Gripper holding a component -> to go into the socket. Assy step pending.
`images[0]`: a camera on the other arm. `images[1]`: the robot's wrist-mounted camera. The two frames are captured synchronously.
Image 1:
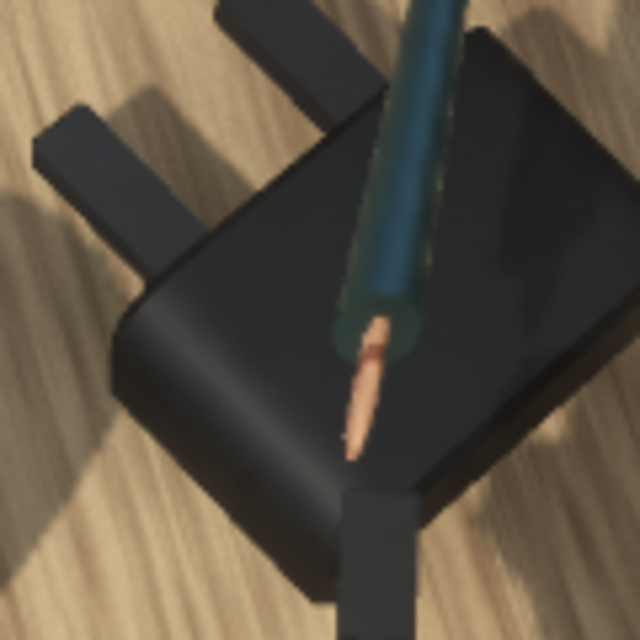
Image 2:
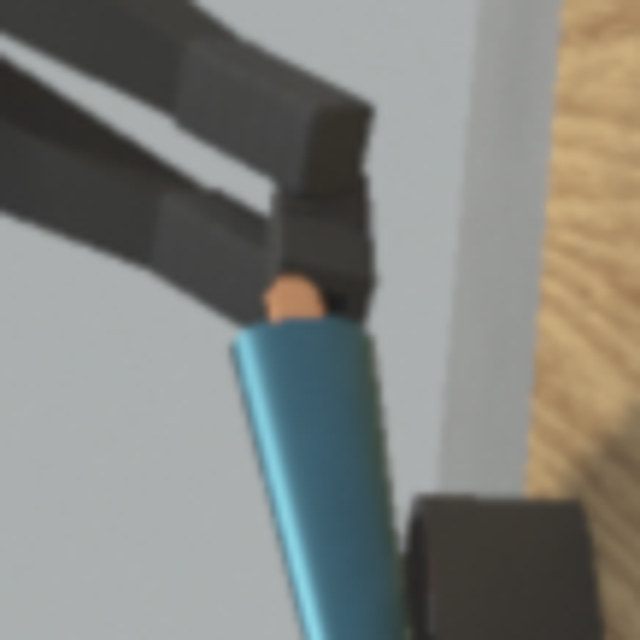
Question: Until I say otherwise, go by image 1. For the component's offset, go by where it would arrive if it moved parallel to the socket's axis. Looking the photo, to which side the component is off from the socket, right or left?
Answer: Left
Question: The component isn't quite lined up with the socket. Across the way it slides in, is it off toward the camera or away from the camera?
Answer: toward
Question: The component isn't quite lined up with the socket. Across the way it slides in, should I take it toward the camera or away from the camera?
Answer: away
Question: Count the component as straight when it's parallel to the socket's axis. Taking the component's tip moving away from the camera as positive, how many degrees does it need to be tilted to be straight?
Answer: 7.4°
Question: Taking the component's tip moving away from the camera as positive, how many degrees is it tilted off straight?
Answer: -7.4°
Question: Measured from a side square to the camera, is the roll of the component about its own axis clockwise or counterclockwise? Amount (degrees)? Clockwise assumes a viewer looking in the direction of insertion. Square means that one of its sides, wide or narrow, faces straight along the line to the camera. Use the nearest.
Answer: Can't tell exactly from this view: probably between 24.0 degrees clockwise and 17.0 degrees counterclockwise. I'd look again from closer, or from another side.
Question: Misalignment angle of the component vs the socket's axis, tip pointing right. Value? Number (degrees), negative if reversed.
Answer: -7.5
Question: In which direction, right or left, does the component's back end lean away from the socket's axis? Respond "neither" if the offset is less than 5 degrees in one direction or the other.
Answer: Right
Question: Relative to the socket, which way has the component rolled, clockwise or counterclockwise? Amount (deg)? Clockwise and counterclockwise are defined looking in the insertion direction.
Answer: Can't tell exactly from this view: probably between 1.0 degrees clockwise and 26.0 degrees counterclockwise. A closer look or another angle would help.
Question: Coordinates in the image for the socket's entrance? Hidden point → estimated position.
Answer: (381, 503)
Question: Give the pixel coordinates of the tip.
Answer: (353, 454)
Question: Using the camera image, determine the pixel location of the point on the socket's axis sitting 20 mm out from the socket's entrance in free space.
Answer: (392, 211)
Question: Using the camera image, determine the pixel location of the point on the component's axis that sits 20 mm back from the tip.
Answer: (404, 180)
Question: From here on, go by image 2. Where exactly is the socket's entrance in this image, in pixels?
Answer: (322, 300)
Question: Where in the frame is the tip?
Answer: (291, 282)
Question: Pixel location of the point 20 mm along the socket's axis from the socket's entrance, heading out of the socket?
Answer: (326, 417)
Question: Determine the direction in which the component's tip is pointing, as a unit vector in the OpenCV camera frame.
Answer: [-0.13, -0.70, 0.70]
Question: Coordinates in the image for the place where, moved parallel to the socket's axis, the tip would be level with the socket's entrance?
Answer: (290, 270)
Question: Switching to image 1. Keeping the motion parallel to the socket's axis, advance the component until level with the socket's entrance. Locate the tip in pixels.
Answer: (351, 490)
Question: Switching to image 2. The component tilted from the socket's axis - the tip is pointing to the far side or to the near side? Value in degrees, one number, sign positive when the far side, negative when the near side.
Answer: -9.0
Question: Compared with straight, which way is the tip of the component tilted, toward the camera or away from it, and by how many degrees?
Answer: Toward the camera, 9.0°
